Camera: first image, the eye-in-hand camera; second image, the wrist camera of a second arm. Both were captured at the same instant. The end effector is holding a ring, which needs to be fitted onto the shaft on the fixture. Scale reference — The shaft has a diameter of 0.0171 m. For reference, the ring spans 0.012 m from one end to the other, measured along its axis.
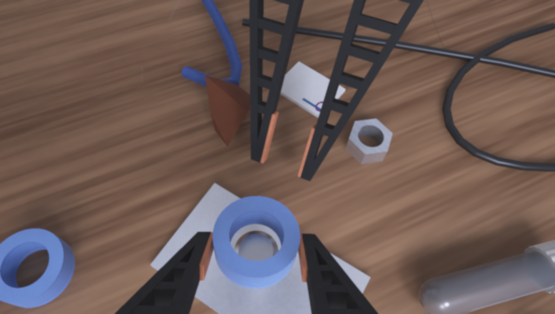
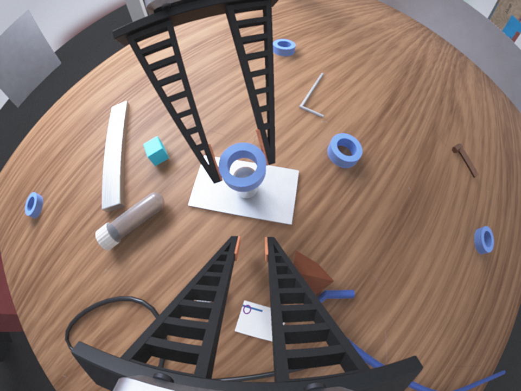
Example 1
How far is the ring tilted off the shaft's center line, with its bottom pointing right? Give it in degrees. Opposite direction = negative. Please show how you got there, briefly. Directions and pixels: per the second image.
Bottom at (243, 170)
10 mm back along its center line: (242, 164)
If it were straight, that would be at (242, 163)
The difference has a component of 0.5 px left
At about 1.61 px/mm, that's 0.5 / 1.61 = 0.3 mm
Its tail end leans asin(0.3 / 10) = 2° that way, so its bottom points right
Answer: 2
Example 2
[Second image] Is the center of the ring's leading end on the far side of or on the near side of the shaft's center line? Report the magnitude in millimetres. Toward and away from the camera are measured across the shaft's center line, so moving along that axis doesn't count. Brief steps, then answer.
The second image: bottom at (243, 170), shaft at (244, 175)
The first image: bottom at (255, 247), shaft at (256, 250)
Let g be the gap along the axis, d the offset away from the second image's camera, and s the offset to the right in the second image
s ≈ -0.2 mm
In the second image it looks 3.5 mm out along the axis: 0.45 g + 0.89 d = 3.5
In the first image it looks 1.1 mm out along the axis: 0.28 g - 0.92 d + 0.28 s = 1.1
Solving: g = 6.4 mm, d = 0.7 mm
Answer: Far side, 0.7 mm
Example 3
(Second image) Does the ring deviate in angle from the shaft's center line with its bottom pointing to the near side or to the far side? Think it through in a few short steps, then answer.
If it were straight, the ring would be seen about 28° from end-on
It's seen about 22° from end-on
Its tail end leans 28 - 22 = 6° to the near side, so its bottom points to the far side
Answer: Far side
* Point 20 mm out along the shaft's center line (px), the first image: (254, 233)
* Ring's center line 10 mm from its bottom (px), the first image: (256, 236)
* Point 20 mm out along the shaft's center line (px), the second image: (242, 161)
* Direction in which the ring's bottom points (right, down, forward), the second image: [0.00, 0.26, 0.96]
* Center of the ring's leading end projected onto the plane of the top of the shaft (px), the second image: (244, 174)
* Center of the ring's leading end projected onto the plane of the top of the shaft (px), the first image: (256, 252)
